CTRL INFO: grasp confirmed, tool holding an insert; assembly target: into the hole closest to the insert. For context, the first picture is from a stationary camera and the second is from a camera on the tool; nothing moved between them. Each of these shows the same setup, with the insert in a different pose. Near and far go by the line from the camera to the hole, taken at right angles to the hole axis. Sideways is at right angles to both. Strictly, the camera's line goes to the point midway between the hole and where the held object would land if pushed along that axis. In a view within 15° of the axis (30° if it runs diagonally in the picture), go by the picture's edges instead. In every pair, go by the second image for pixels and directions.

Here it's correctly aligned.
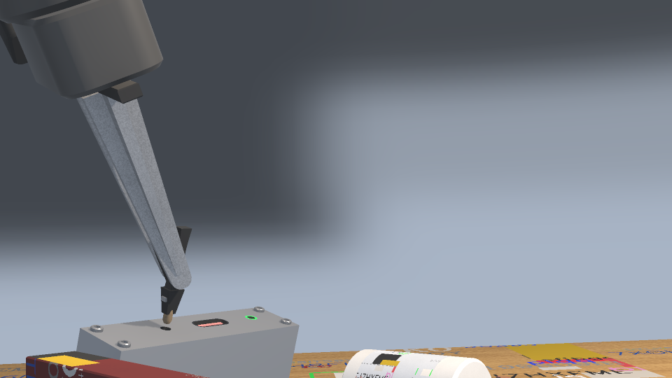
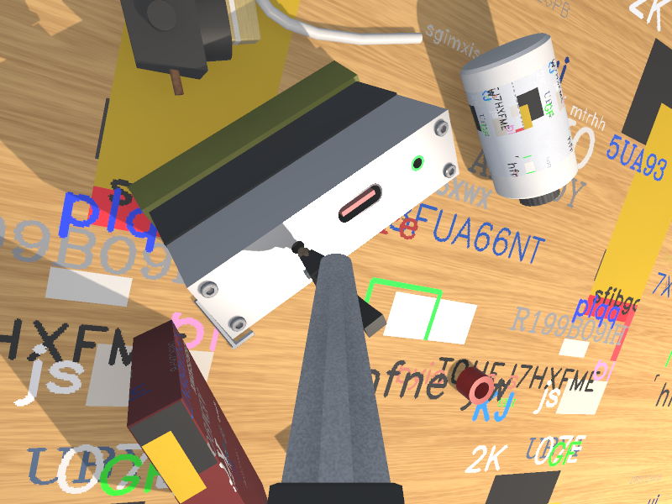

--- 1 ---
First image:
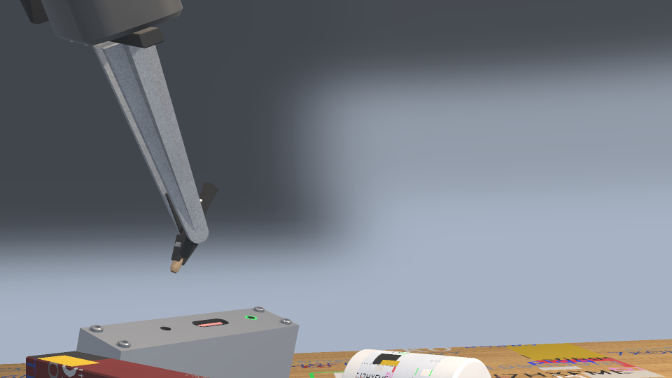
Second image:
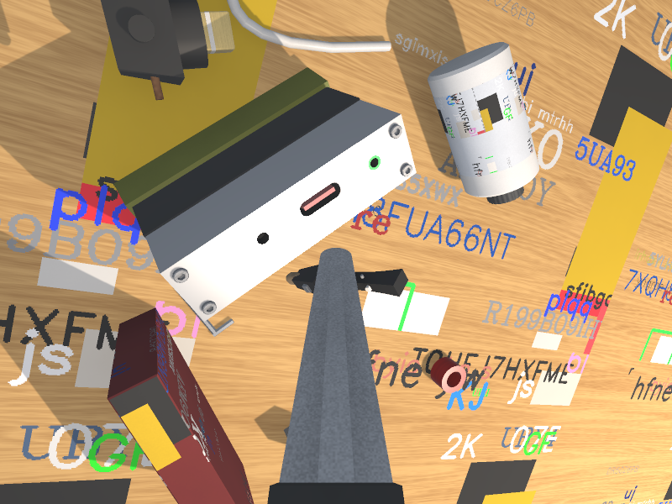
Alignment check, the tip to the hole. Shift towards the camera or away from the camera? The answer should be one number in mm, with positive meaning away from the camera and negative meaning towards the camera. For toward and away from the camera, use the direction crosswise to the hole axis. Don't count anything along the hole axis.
-0.7
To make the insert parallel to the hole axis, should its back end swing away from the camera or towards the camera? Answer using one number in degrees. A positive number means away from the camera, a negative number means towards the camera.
9
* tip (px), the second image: (288, 278)
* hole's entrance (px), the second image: (263, 238)
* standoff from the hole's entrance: 30.1 mm

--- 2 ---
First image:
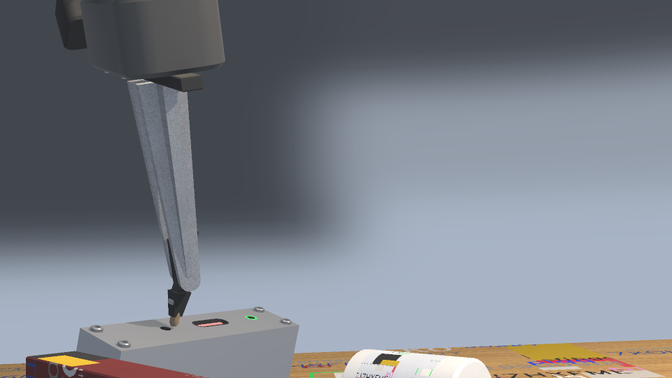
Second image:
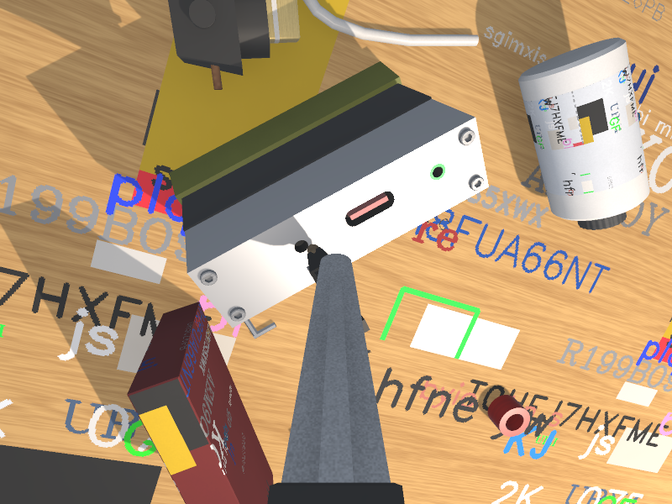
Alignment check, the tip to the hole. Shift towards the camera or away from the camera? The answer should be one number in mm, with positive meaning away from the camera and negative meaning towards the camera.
-1.5
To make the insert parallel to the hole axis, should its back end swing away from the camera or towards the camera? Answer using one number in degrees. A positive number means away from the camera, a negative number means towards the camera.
0
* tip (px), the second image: (311, 247)
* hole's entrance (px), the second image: (301, 246)
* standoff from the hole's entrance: 1.7 mm

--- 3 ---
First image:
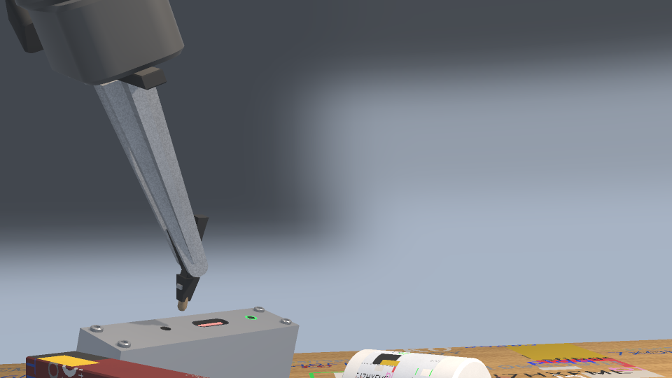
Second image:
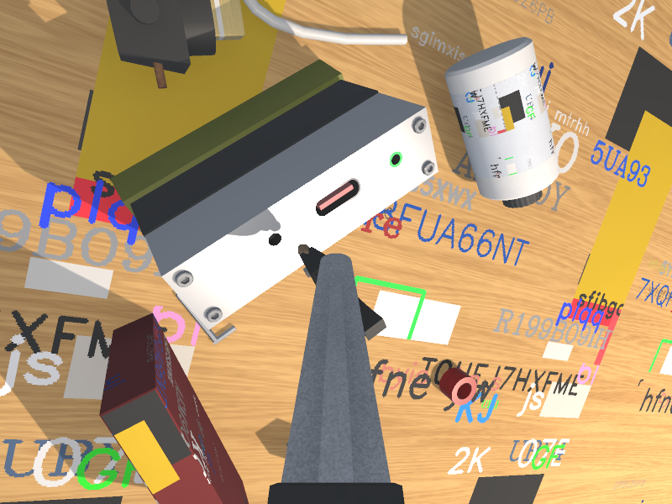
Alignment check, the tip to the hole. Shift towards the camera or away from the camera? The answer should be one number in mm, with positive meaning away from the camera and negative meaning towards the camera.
-3.8
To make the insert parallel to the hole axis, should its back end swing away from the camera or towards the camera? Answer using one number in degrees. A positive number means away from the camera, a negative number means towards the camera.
-3
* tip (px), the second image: (301, 247)
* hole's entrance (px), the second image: (274, 239)
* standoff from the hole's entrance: 10.1 mm

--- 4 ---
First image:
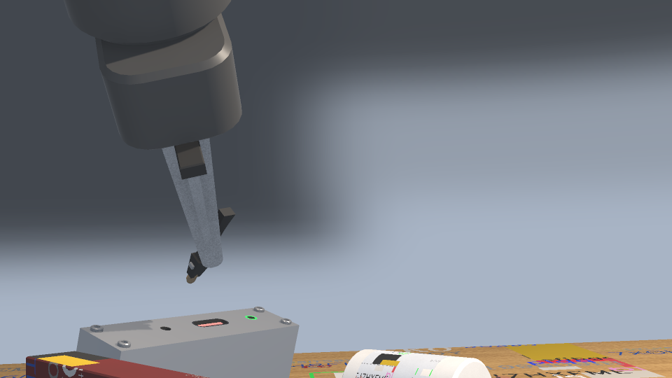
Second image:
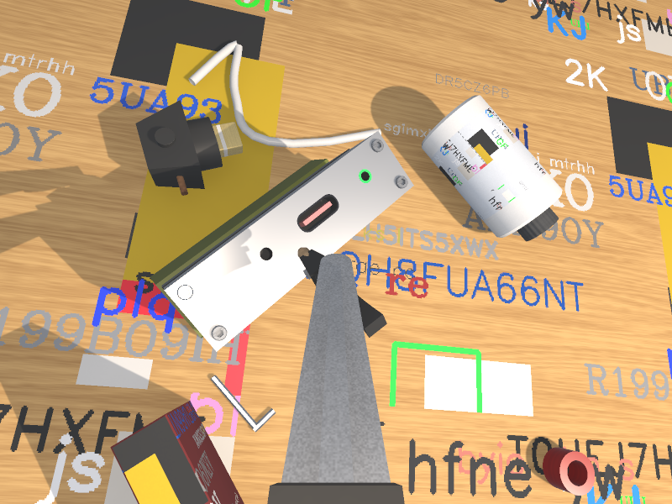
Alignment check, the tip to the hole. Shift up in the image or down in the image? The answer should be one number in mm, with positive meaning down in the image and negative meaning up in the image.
0.3
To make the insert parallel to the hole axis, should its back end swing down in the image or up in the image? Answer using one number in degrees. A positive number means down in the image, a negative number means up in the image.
-29
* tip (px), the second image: (301, 250)
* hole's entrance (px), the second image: (266, 253)
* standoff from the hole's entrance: 25.7 mm

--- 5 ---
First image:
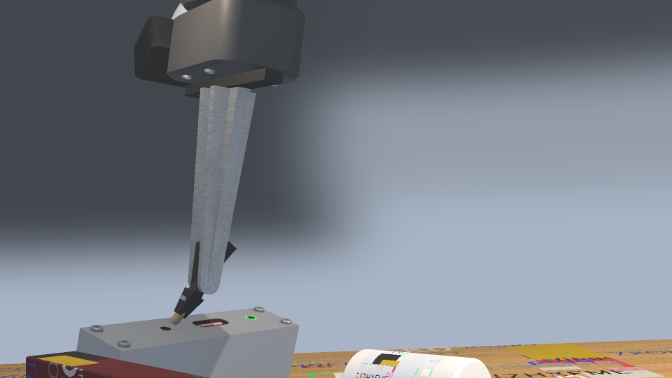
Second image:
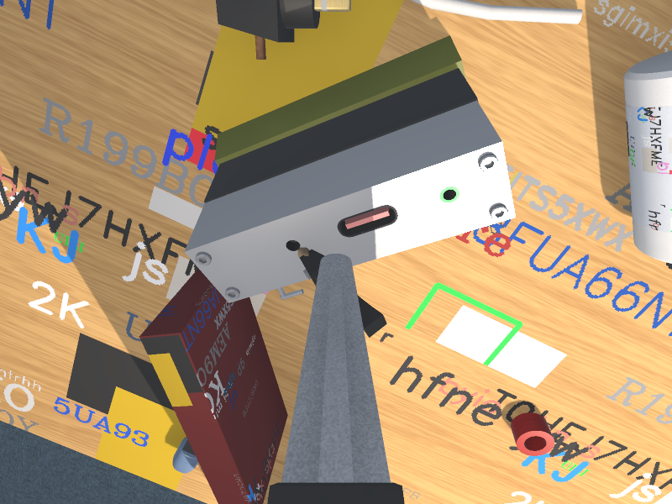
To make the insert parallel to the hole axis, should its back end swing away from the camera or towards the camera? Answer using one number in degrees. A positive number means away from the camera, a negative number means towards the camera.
14
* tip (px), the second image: (301, 250)
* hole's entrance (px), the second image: (293, 245)
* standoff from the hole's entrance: 2.8 mm
